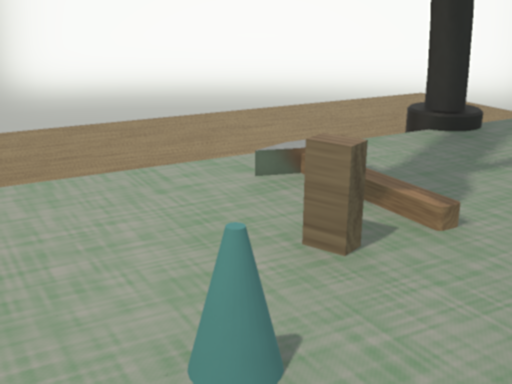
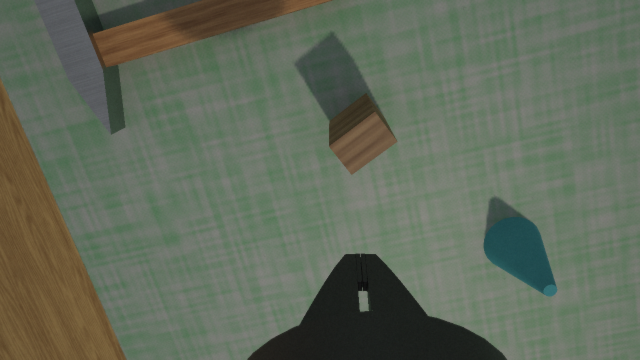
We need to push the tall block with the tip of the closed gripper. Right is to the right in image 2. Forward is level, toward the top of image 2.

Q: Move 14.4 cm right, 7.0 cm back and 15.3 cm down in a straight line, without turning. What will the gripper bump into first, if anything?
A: The cone
